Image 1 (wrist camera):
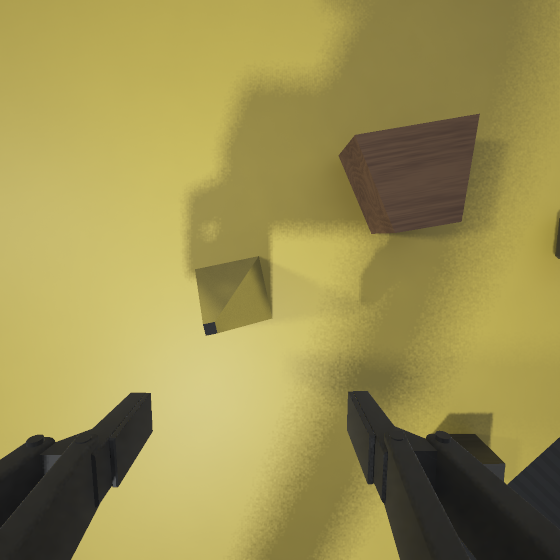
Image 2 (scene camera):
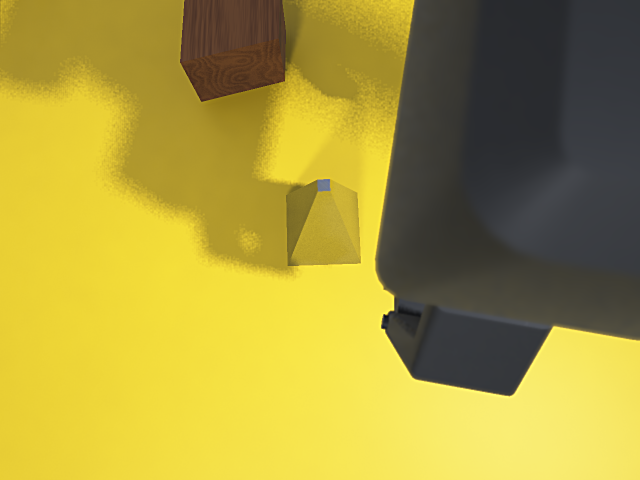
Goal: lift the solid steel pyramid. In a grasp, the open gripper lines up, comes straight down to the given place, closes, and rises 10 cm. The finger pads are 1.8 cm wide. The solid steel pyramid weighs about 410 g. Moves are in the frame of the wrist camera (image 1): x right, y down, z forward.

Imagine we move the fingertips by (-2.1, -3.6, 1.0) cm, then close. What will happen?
It's held firmly, and lifts cleanly.

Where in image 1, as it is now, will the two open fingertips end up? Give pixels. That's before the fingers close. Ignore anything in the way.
(115, 325) and (297, 325)

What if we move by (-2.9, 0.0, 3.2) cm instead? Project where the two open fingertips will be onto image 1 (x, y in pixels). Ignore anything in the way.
(121, 387) and (281, 386)

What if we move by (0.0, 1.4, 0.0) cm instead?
(152, 445) and (347, 443)

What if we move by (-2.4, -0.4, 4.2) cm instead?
(138, 373) and (289, 373)

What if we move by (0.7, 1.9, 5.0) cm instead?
(197, 410) and (341, 409)
